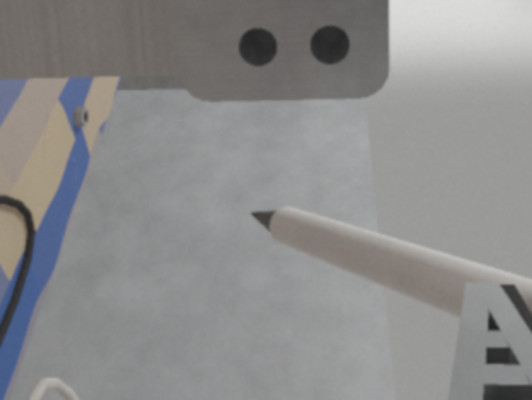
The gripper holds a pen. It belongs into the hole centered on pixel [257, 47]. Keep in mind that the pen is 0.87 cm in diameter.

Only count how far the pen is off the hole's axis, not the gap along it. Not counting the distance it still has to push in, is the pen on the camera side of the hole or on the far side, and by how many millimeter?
On the far side, 41.5 mm.
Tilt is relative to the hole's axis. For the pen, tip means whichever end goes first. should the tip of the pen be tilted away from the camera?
no
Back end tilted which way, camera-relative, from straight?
Toward the camera.
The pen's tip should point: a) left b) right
b
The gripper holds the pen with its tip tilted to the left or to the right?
The tip is tilted to the left.
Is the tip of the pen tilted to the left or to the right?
The tip is tilted to the left.
